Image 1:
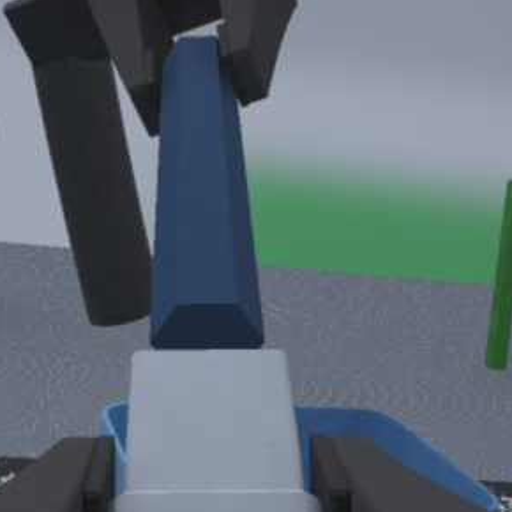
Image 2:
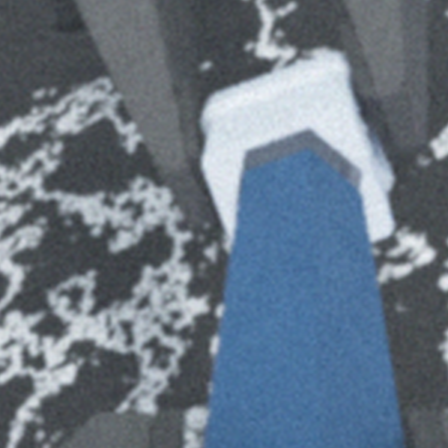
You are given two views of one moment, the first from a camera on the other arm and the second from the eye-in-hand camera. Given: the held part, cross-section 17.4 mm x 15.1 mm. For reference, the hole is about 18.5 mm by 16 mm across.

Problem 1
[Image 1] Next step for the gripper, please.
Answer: It's lined up and straight, so guide it straight in.
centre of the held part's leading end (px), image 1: (207, 342)
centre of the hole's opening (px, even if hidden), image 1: (209, 398)
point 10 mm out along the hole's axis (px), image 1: (207, 347)
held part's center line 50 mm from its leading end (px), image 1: (201, 163)
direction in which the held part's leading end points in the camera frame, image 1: [-0.01, 0.50, -0.87]
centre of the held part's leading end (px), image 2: (297, 215)
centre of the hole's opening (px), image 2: (297, 194)
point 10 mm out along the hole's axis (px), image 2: (298, 216)
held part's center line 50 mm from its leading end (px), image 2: (297, 375)
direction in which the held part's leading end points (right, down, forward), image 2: [0.02, -0.06, 1.00]
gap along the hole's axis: 10.7 mm
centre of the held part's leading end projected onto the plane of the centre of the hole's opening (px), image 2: (296, 192)
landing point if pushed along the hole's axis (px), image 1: (209, 397)
